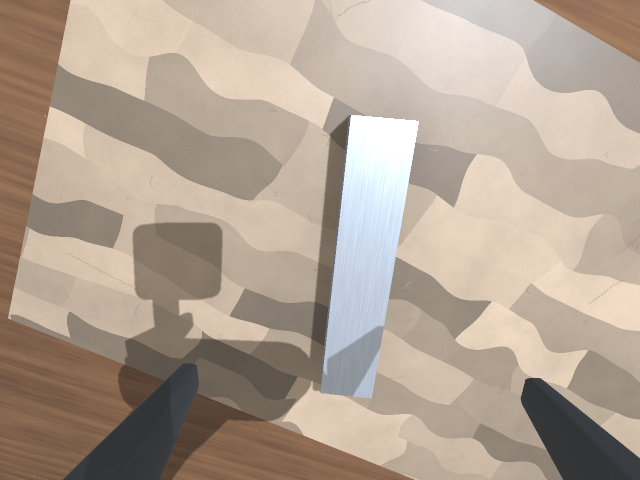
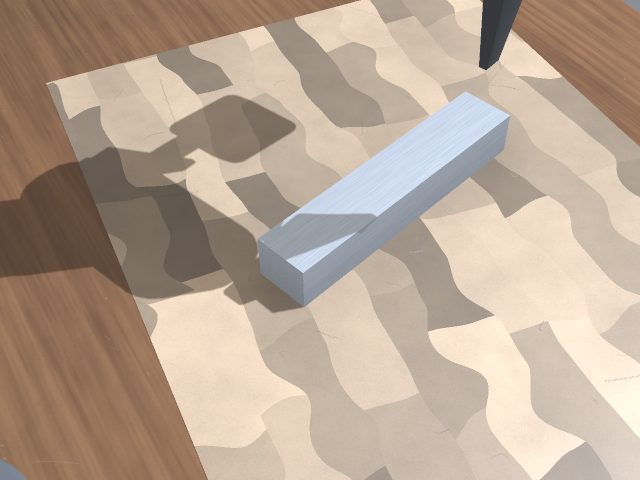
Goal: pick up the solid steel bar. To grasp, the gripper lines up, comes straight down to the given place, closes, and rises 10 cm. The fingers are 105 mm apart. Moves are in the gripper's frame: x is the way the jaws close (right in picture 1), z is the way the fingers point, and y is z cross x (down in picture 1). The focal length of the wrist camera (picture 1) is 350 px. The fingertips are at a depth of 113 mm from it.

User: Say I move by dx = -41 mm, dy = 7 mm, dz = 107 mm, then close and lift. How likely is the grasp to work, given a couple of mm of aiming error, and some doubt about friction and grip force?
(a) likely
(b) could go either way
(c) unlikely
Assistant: c
